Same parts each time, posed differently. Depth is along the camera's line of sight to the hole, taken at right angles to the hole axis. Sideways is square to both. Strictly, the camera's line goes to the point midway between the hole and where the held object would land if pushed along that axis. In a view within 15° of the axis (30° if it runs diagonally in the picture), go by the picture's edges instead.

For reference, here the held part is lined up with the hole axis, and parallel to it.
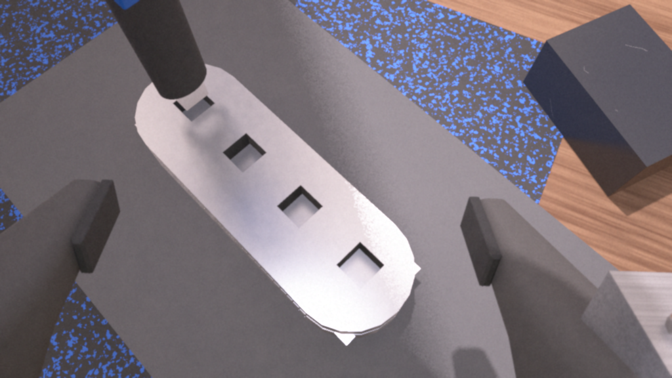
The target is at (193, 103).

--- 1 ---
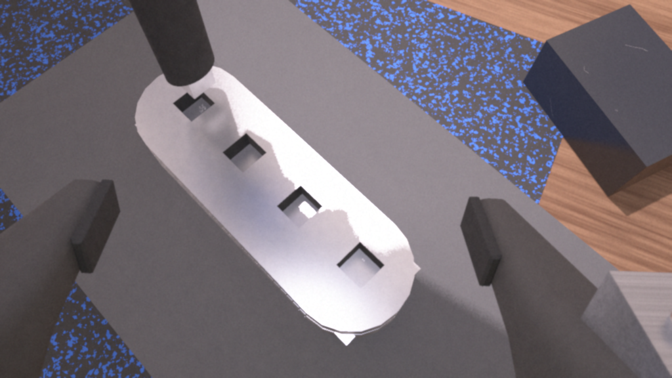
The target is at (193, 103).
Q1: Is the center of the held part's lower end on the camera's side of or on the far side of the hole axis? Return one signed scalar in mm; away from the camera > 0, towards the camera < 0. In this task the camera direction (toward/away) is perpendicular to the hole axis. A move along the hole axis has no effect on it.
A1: 1.0

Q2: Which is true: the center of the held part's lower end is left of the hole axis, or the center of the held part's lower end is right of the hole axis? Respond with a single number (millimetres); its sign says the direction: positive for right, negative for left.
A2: 2.9

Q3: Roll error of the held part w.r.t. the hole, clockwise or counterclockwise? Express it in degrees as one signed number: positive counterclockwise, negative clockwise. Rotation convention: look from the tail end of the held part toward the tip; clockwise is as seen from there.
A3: 2

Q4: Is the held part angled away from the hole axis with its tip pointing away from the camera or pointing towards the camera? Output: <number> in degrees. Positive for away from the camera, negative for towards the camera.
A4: -2

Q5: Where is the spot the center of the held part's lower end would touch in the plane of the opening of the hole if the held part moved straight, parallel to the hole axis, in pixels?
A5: (202, 96)

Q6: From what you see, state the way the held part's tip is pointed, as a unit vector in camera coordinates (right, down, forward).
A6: [-0.01, 0.42, 0.91]

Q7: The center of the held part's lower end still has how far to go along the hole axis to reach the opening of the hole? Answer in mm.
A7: 6.5 mm

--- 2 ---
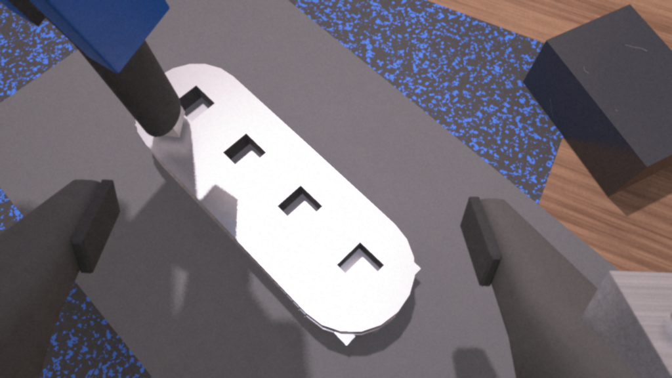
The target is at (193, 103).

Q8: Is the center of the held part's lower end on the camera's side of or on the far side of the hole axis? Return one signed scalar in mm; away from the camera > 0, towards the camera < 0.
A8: -3.9

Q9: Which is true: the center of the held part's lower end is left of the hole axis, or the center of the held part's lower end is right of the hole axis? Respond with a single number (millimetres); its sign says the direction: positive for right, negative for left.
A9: -8.5

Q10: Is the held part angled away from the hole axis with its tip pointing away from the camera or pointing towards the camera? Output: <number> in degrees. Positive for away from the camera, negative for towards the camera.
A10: 4

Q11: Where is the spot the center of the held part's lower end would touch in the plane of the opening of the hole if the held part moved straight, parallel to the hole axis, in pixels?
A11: (171, 127)

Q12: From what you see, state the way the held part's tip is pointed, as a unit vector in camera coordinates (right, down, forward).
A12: [0.00, 0.32, 0.95]

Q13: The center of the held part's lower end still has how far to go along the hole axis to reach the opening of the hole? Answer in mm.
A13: 1.9 mm

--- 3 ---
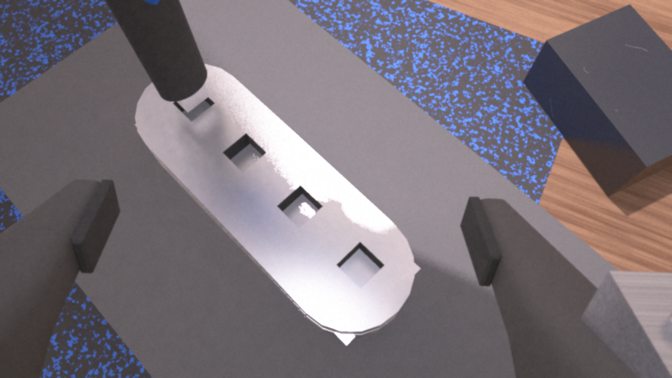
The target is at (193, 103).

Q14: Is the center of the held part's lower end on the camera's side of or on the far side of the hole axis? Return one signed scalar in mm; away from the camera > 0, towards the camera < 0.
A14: 0.3

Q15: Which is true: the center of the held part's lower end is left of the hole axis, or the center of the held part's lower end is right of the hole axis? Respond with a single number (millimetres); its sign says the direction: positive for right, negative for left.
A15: 0.0

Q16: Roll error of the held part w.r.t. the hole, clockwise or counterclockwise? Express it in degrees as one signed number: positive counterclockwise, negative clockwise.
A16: 0

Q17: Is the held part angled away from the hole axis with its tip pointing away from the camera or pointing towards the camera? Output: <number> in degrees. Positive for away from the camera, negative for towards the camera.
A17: 0

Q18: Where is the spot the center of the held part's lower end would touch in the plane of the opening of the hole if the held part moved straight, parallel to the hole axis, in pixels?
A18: (193, 102)

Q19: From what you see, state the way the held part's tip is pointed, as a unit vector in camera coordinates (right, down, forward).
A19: [0.01, 0.39, 0.92]

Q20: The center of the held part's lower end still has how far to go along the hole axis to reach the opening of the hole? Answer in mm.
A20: 3.0 mm

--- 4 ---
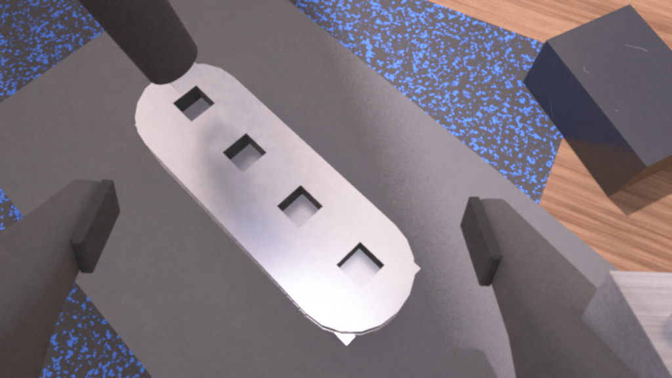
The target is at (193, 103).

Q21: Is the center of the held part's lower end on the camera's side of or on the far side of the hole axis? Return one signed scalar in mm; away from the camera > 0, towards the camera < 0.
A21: -2.2

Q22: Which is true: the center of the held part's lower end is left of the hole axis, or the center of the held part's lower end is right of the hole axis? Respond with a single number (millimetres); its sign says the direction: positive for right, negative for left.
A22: 0.6

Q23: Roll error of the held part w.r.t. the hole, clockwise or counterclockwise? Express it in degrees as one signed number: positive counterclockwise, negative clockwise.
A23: 1

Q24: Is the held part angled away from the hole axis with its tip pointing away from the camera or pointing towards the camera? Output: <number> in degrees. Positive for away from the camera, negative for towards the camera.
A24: 2

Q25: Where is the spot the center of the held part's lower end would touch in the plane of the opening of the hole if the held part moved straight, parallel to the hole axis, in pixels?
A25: (198, 108)

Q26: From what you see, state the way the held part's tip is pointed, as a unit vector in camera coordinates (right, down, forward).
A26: [0.10, 0.30, 0.95]

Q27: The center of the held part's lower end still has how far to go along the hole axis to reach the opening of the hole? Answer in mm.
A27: 15.4 mm

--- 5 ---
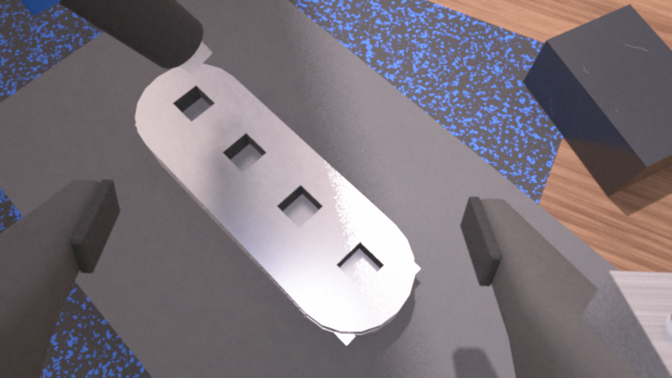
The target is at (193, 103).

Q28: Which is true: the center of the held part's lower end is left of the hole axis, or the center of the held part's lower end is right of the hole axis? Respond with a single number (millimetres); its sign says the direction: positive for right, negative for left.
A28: 5.1

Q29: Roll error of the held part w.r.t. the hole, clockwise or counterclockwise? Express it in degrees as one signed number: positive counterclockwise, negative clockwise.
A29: -4

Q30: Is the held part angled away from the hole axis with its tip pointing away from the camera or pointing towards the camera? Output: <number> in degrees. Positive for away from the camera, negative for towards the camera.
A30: 8

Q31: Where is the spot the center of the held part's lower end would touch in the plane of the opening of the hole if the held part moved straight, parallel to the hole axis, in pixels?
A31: (211, 97)

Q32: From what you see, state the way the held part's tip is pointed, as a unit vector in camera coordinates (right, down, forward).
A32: [0.23, 0.12, 0.97]

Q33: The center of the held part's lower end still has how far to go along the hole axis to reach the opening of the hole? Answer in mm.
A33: 19.3 mm

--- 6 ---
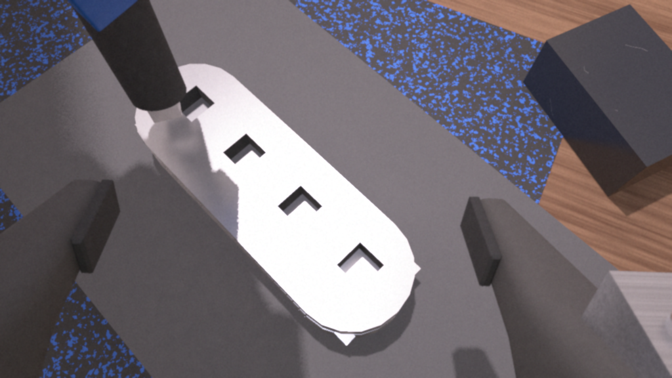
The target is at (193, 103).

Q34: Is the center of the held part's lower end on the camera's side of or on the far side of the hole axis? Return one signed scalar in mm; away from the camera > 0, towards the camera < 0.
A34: -1.9

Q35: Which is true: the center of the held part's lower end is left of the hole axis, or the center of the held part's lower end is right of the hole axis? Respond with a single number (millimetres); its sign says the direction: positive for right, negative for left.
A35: -7.1

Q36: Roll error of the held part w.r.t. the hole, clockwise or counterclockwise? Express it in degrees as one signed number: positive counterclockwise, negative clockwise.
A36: -29

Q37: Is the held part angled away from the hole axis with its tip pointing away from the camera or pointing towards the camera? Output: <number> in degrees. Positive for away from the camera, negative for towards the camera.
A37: 0

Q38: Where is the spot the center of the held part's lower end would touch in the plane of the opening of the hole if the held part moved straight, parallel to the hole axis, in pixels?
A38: (172, 119)

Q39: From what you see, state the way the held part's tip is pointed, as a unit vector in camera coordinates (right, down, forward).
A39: [-0.02, 0.40, 0.92]

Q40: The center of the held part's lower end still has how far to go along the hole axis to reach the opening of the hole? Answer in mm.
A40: 5.5 mm

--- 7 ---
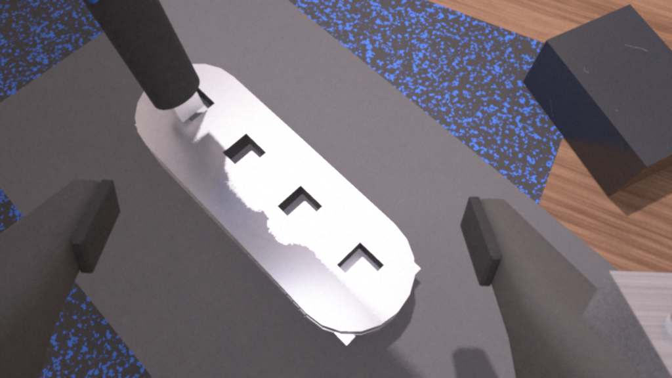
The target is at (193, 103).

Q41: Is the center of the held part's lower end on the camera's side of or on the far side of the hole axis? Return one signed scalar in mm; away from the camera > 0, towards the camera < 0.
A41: -0.7

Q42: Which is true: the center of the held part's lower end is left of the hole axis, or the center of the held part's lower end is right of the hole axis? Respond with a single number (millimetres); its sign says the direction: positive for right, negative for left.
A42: -2.4

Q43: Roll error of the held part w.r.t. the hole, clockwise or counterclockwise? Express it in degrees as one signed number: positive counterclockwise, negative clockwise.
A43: 0

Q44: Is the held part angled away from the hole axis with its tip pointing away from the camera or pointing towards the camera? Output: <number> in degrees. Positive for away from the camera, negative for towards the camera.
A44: -8

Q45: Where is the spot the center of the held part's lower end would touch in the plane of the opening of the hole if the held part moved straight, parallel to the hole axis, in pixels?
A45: (186, 108)

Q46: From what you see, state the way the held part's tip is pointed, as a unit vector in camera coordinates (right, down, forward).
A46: [0.11, 0.48, 0.87]

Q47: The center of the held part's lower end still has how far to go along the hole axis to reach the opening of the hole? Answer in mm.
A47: 0.7 mm
